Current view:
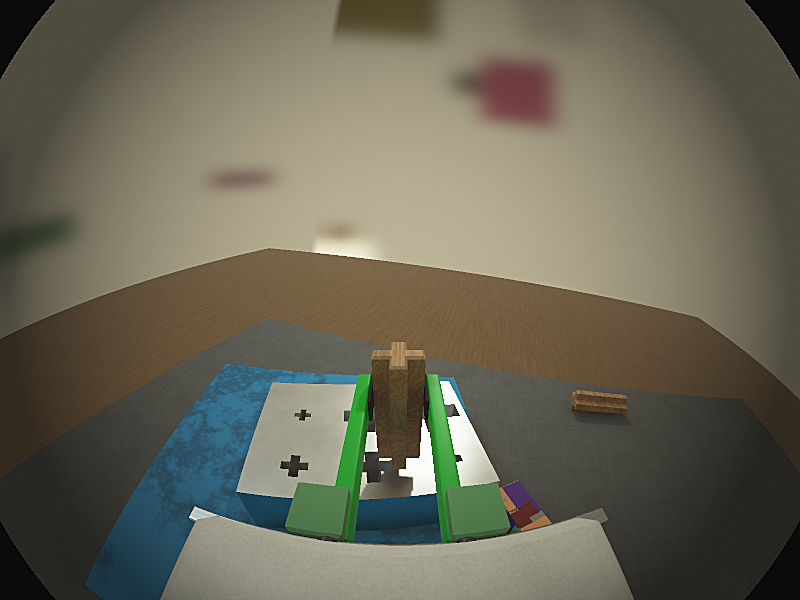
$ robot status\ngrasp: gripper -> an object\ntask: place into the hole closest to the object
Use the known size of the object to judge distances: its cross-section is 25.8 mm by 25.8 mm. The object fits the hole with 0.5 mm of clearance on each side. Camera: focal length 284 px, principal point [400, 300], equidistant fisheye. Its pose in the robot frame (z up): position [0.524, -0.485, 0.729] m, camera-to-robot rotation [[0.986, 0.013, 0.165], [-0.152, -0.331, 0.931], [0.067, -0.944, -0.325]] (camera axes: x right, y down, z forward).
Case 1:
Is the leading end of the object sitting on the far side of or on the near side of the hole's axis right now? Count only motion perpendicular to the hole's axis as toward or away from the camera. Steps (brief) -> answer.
Leading end at [398, 454], hole at [372, 466]
Gap along the axis ≈ 11.2 mm
Pushed straight in, it lands at [397, 465]
Its miss has a component of 2.8 px to the far side
Scale that way ≈ 1.14 px/mm
Offset = 2.8 / 1.14 = 2.5 mm
Final answer: Far side
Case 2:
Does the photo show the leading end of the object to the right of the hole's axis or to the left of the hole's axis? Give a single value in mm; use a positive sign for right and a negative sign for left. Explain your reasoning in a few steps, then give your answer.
Leading end at [398, 454], hole at [372, 466]
Gap along the axis ≈ 11.2 mm
Pushed straight in, it lands at [397, 465]
Its miss has a component of 24.7 px right
Scale that way ≈ 1.53 px/mm
Offset = 24.7 / 1.53 = 16.1 mm
Final answer: 16.1
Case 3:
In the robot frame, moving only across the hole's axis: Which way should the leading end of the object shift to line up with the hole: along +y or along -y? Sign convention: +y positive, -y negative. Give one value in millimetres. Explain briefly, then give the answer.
Move right ≈ -16.2 mm, along [0.99, -0.16, 0.00]
Move to the far side ≈ -2.5 mm, along [0.16, 0.99, 0.00]
y: -16.2 × -0.16 + -2.5 × 0.99 = 0.1 mm
Final answer: 0.1
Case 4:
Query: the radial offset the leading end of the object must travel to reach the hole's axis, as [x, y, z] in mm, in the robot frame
[-16.4, 0.1, 0.0]
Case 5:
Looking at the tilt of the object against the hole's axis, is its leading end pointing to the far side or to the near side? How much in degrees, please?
Far side, 1°
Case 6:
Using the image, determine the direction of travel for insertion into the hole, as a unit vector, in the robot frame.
[0.00, 0.00, -1.00]
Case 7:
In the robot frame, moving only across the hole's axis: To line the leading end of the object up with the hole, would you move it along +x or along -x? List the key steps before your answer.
Move right ≈ -16.2 mm, along [0.99, -0.16, 0.00]
Move to the far side ≈ -2.5 mm, along [0.16, 0.99, 0.00]
x: -16.2 × 0.99 + -2.5 × 0.16 = -16.4 mm
Final answer: -x
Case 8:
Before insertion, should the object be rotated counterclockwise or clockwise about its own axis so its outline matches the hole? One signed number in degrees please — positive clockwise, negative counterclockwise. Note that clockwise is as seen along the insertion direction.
-9
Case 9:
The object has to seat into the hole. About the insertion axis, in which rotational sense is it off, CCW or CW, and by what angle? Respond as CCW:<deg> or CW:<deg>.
CW:9
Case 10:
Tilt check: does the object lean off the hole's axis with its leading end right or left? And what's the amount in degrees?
Right, 4°
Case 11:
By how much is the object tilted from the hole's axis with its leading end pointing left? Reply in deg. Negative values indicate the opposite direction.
-4
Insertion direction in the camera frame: [-0.07, 0.94, 0.32]
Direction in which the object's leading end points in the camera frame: [0.00, 0.94, 0.33]
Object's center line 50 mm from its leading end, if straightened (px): [404, 395]
